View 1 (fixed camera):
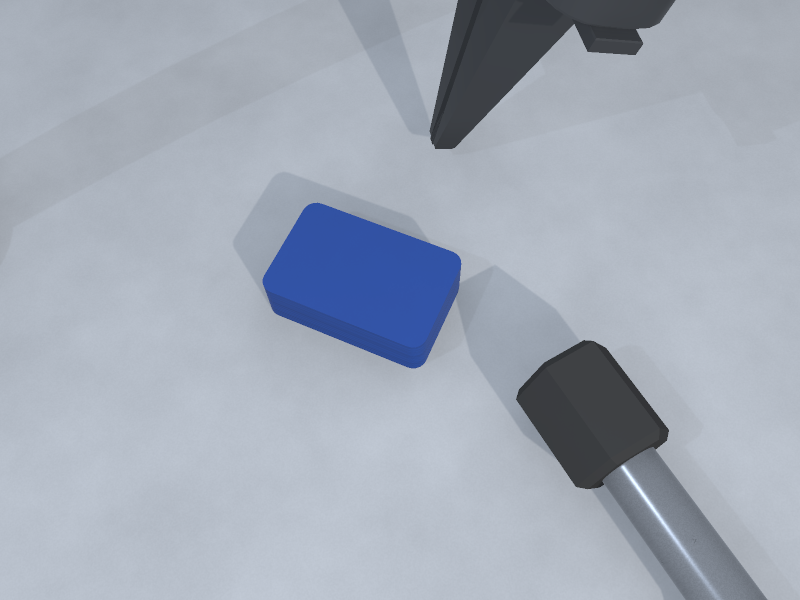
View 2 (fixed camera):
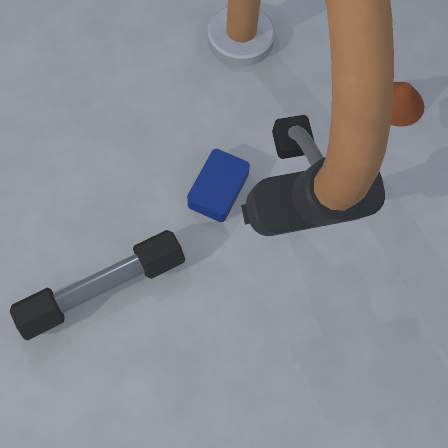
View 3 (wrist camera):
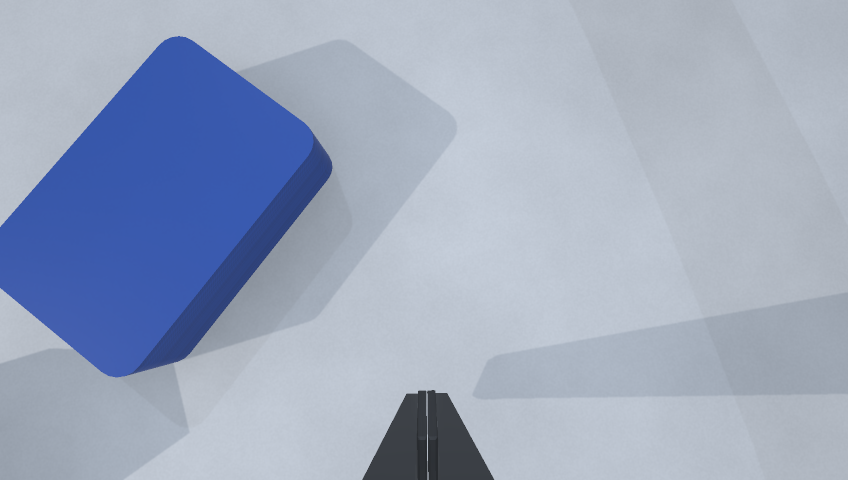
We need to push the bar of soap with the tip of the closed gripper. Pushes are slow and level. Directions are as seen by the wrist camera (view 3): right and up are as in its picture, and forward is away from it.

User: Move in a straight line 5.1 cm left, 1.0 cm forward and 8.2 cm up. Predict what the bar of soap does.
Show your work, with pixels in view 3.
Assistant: The push goes from (427, 408) to (247, 107).
In view 3, it goes mostly up.
The center of mass is at (175, 207).
The push's line passes right of the center of mass.
Pushing up, right of the center of mass, turns it counterclockwise.
Answer: It slides, and turns counterclockwise by about 35° (seen from above).

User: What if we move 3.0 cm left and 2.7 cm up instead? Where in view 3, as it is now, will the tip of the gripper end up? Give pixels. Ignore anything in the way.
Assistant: (310, 304)

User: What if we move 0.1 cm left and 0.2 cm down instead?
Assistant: (424, 414)
